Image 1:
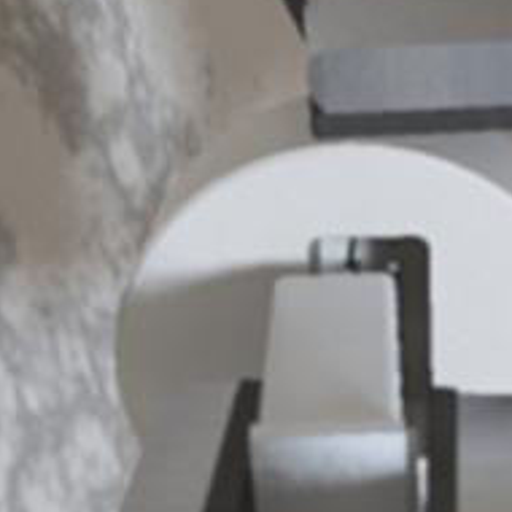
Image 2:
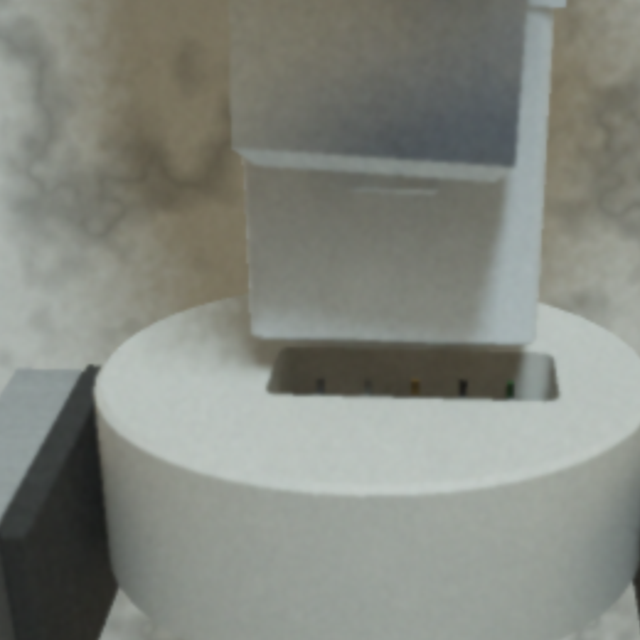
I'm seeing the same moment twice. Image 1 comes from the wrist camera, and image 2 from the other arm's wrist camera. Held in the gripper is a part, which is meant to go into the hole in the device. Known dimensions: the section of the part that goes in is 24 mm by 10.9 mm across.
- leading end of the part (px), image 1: (340, 388)
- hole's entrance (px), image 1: (373, 352)
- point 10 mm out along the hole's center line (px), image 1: (368, 404)
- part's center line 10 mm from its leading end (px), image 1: (339, 443)
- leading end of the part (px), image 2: (396, 318)
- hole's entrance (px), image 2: (414, 372)
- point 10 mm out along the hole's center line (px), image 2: (416, 261)
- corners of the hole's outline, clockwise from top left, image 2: (281, 346), (553, 352), (561, 402), (262, 394)
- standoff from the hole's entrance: 4 mm
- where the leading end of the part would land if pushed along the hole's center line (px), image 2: (396, 359)
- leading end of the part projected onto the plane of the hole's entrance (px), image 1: (342, 369)

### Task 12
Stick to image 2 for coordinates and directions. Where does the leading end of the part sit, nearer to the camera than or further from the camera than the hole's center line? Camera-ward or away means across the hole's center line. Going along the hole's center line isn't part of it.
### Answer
further

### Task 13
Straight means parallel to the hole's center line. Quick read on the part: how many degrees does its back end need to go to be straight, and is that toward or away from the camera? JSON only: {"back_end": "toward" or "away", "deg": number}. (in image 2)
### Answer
{"back_end": "away", "deg": 3}

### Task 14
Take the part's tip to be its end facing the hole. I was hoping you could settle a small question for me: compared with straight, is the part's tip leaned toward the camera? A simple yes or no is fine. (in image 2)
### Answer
No

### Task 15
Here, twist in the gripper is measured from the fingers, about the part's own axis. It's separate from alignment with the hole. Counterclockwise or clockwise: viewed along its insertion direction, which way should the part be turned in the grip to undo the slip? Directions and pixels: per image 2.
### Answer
It should be turned clockwise in the grip.

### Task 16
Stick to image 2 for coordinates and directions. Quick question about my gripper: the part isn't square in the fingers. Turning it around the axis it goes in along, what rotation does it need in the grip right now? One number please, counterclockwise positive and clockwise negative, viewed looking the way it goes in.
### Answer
-3°

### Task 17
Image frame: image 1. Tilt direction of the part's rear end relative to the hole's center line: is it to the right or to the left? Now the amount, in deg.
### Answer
3° right

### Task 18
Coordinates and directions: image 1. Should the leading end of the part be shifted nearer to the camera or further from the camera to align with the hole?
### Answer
nearer

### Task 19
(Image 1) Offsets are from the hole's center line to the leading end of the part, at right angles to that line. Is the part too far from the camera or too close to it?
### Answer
Too far from the camera, by 2 mm.

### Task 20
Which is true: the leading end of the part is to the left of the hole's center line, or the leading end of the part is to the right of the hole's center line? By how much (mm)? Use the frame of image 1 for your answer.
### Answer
3 mm left

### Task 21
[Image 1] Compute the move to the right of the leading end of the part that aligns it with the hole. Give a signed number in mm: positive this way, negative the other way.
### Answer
3
